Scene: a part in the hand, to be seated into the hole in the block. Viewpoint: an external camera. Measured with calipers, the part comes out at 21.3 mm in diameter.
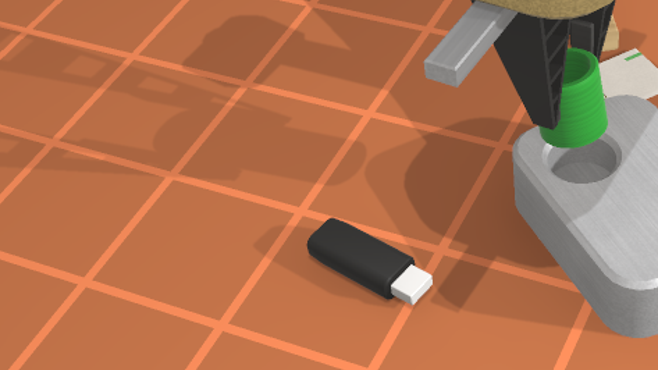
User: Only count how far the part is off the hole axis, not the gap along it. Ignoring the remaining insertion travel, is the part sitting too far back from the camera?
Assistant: Yes.
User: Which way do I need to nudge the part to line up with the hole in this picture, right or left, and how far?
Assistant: Right, 2.5 mm
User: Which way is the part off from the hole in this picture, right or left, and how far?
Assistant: Left, 2.5 mm
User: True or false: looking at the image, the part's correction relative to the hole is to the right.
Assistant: True
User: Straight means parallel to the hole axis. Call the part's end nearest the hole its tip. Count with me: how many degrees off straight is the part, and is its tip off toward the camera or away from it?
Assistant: 4 degrees, toward the camera.
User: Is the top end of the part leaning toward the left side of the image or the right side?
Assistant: Left side
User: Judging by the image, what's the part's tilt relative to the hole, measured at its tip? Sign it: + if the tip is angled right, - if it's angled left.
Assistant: 8°
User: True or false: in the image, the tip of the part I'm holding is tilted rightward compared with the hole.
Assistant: True
